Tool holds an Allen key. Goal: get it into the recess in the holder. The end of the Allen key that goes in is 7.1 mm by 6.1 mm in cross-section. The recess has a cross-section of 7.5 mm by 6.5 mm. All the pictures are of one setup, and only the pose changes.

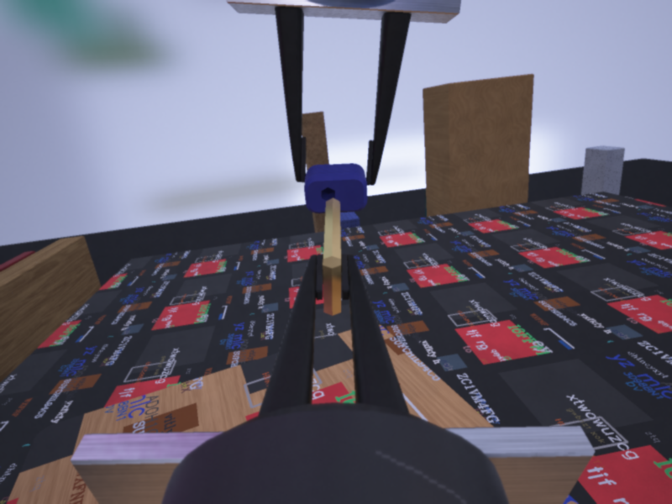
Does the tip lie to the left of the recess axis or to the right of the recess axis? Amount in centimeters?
right, 0.22 cm

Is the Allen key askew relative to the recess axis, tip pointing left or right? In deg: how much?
right, 1 degree

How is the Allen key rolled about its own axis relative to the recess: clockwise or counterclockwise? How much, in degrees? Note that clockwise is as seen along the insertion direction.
clockwise, 2 degrees
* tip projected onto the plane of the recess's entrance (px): (332, 193)
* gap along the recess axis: 1.20 cm

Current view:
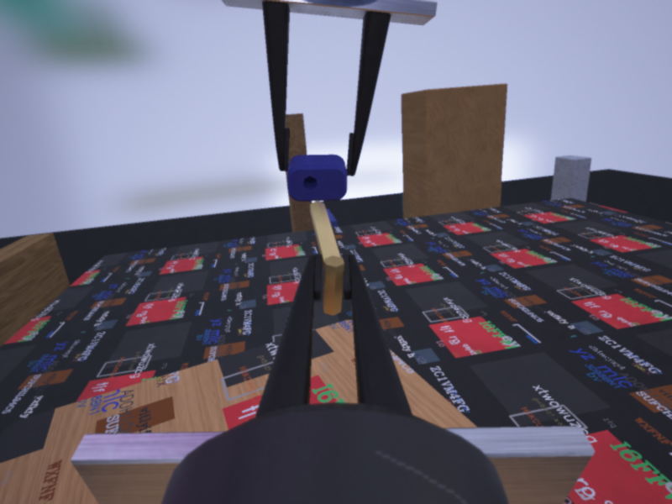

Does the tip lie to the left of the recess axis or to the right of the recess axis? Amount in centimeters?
right, 0.32 cm

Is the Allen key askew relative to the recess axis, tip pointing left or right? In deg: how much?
left, 6 degrees

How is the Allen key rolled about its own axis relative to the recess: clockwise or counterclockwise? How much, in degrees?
clockwise, 3 degrees
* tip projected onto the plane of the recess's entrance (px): (316, 185)
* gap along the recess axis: 2.36 cm
